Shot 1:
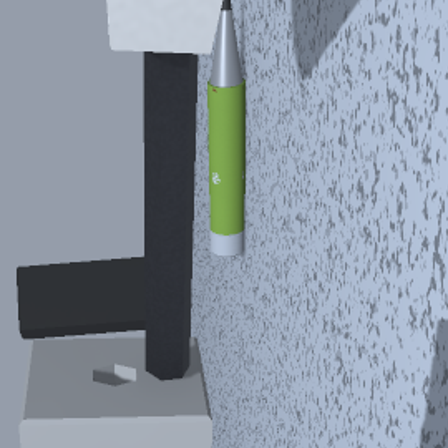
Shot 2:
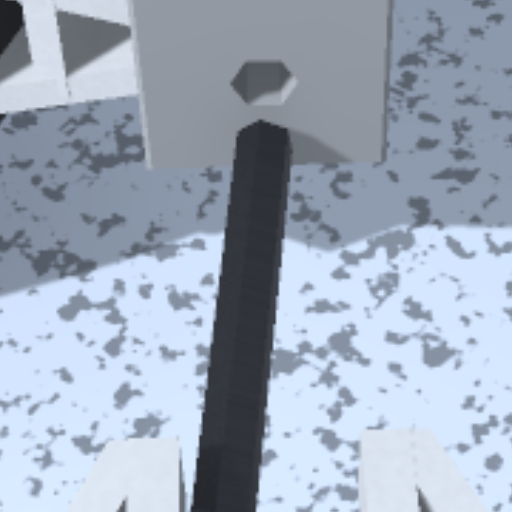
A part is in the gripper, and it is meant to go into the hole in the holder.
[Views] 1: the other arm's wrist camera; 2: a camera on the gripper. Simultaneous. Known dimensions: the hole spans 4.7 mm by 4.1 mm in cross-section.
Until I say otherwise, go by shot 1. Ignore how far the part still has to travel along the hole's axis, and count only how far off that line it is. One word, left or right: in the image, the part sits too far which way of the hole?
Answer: right
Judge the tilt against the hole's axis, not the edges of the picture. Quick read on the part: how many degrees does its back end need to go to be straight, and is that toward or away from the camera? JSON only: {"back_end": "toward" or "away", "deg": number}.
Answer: {"back_end": "away", "deg": 7}
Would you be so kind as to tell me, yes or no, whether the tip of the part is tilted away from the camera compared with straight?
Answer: Yes
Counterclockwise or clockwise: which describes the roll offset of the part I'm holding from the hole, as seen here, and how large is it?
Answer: Clockwise, 22°.
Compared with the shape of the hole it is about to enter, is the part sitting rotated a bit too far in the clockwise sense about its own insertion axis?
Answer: Yes
